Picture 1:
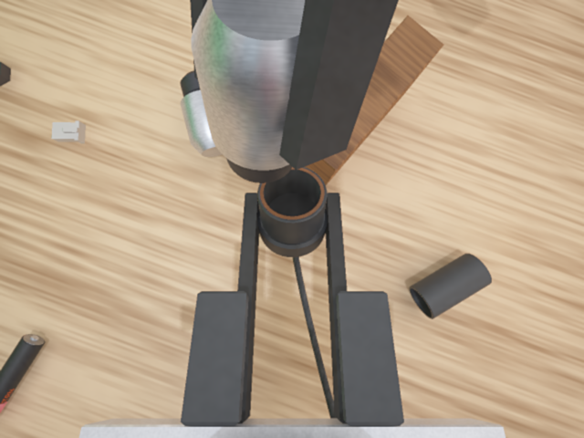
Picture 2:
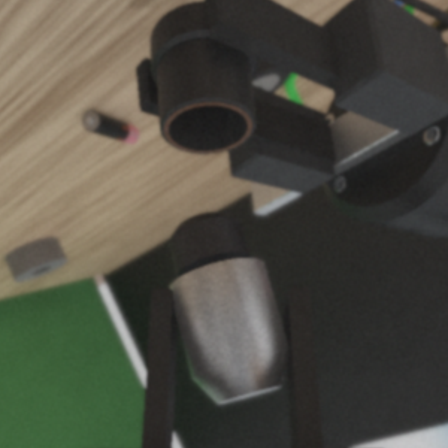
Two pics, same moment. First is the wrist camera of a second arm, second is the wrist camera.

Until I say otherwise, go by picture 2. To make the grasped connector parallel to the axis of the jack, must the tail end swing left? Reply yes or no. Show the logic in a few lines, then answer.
Tip at (201, 223)
30 mm back along its center line: (234, 342)
If it were straight, that would be at (208, 346)
The difference has a component of 26.4 px right
At about 4.37 px/mm, that's 26.4 / 4.37 = 6.0 mm
Its tail end leans asin(6.0 / 30) = 12° that way, so its tip points left
=> Yes
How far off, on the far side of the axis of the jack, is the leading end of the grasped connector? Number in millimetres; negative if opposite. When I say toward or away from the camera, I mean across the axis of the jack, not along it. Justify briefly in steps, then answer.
Picture 2: tip at (201, 223), jack at (208, 129)
Picture 1: tip at (260, 157), jack at (292, 191)
Let g be the gap along the axis, d the offset away from picture 2's camera, and s the offset to the right in picture 2
s ≈ -2.8 mm
In picture 2 it looks 21.1 mm out along the axis: 0.84 g + 0.54 d + 0.01 s = 21.1
In picture 1 it looks 9.2 mm out along the axis: 0.57 g - 0.49 d - 0.65 s = 9.2
Solving: g = 19.9 mm, d = 8.1 mm
=> 8.1
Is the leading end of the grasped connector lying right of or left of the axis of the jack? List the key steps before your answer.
Tip at (201, 223), jack at (208, 129)
Gap along the axis ≈ 19.9 mm
Pushed straight in, it lands at (197, 149)
Its miss has a component of 11.5 px left
Scale that way ≈ 4.15 px/mm
Offset = 11.5 / 4.15 = 2.8 mm
=> Left
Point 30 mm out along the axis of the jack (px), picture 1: (291, 120)
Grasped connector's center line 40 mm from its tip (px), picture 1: (265, 16)
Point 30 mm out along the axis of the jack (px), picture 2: (215, 251)
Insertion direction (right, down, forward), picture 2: [-0.06, -0.98, 0.21]
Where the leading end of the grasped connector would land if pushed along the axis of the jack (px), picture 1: (266, 199)
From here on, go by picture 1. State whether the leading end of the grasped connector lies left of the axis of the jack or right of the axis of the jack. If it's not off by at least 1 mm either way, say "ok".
Left
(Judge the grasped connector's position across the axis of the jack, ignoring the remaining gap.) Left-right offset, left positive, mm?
8.3 mm
